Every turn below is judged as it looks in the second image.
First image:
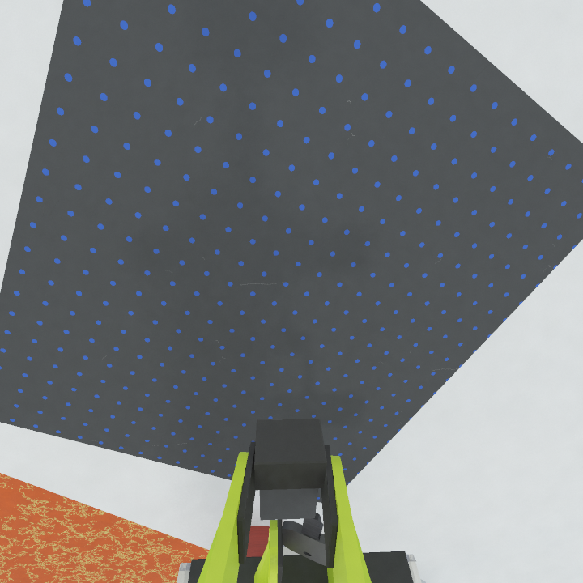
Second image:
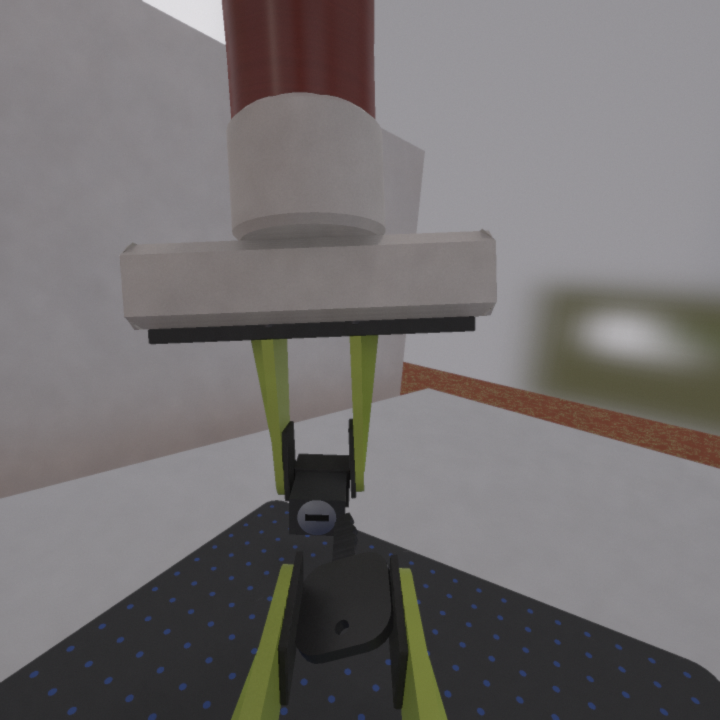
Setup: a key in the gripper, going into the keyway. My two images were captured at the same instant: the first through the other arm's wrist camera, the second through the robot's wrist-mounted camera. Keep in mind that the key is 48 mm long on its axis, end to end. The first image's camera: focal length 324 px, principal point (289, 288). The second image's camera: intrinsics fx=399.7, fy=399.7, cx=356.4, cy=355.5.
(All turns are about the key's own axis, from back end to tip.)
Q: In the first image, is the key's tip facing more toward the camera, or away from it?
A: toward
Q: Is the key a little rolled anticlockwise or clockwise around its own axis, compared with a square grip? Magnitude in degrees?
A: anticlockwise, 22°
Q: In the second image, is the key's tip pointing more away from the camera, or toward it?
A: away
